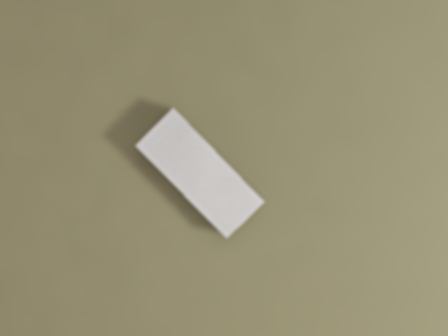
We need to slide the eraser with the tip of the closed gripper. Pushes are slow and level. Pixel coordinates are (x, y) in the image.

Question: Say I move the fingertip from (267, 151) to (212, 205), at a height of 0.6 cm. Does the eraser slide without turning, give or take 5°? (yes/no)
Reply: no
